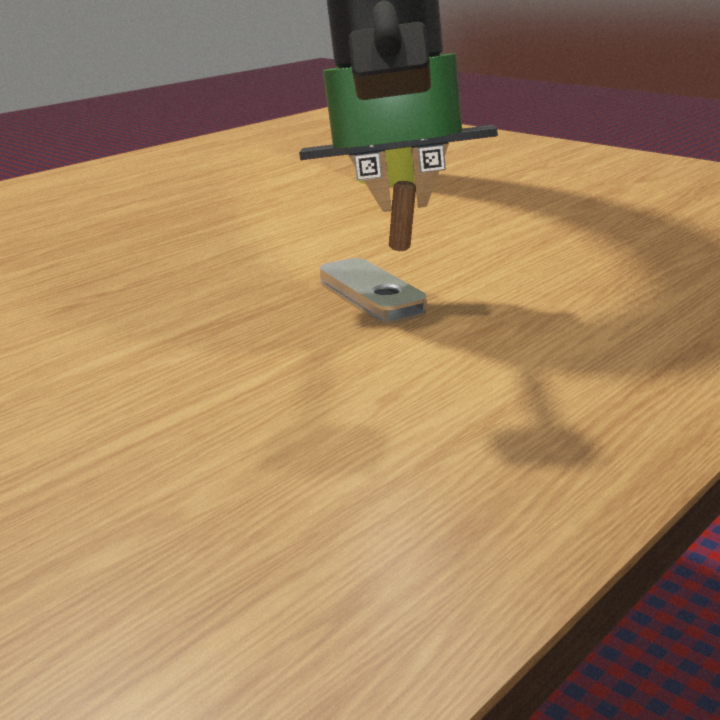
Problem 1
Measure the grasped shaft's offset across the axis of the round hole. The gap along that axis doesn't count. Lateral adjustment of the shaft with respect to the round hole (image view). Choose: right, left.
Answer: Left
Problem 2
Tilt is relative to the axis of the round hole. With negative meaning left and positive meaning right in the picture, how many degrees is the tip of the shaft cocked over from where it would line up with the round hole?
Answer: -5°
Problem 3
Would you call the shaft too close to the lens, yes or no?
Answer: No
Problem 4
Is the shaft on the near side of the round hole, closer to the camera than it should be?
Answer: No
